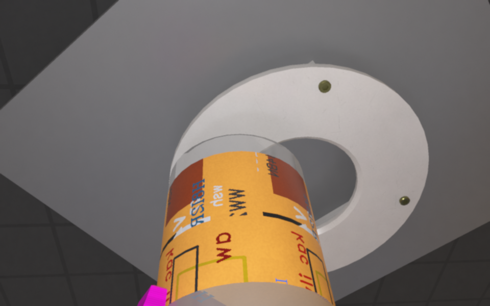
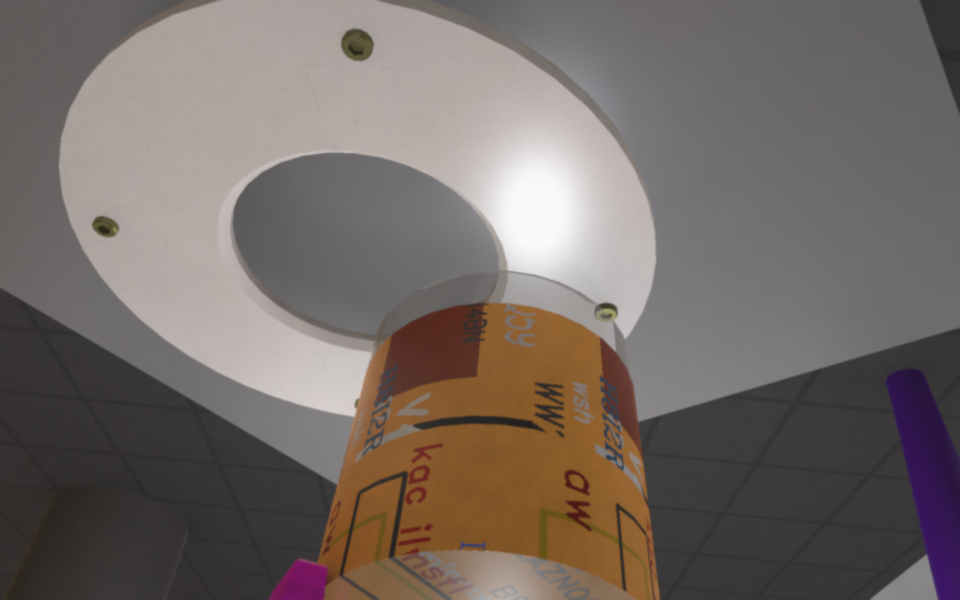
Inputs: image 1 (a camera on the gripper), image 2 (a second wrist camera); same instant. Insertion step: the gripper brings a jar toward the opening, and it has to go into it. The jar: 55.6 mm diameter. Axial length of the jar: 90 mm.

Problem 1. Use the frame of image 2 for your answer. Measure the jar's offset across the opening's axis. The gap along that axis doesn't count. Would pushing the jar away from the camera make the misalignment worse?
Yes
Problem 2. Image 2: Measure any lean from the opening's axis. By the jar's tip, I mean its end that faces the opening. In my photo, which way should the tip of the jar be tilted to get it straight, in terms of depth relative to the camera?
Toward the camera
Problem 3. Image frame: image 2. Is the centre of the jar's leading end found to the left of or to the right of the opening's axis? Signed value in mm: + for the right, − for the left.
32.4
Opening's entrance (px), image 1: [299, 192]
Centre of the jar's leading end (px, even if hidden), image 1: [236, 182]
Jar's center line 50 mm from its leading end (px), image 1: [243, 292]
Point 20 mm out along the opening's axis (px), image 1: [308, 221]
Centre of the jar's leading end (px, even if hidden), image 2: [500, 365]
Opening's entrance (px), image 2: [363, 266]
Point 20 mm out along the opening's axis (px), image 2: [344, 340]
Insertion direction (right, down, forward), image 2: [0.08, -0.76, 0.64]
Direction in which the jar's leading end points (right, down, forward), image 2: [0.06, -0.65, 0.76]
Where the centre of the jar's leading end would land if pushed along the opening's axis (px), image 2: [503, 324]
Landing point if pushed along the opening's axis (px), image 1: [235, 167]
